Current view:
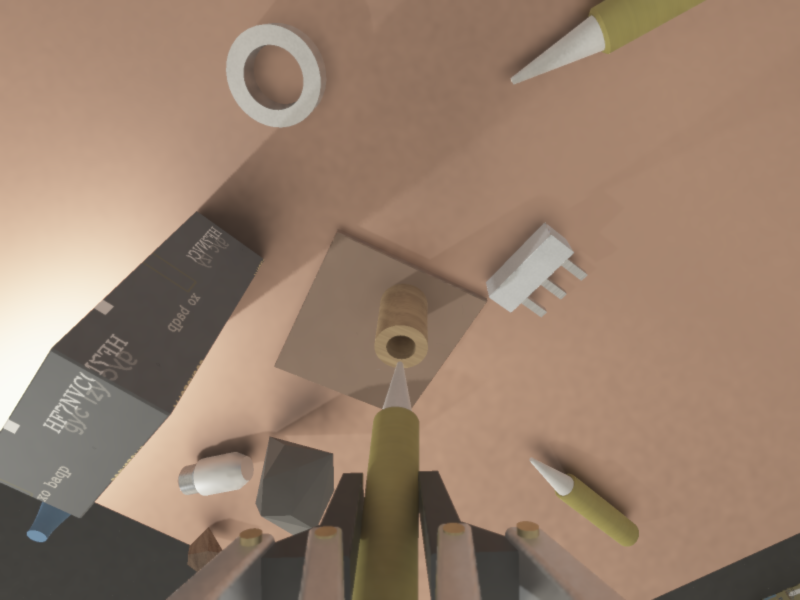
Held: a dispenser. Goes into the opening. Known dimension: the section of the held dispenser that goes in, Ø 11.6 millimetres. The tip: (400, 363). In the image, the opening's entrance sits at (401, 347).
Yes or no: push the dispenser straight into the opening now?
Yes. It's lined up and straight, so slide it straight in.
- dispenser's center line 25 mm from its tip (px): (397, 409)
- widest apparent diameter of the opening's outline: 30 px
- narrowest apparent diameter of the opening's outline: 24 px
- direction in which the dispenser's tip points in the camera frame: [0.04, -0.52, 0.85]
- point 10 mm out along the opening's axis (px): (400, 363)
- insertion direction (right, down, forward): [0.04, -0.52, 0.85]
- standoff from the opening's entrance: 10.5 mm
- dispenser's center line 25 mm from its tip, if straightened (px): (397, 409)
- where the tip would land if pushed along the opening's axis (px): (401, 347)
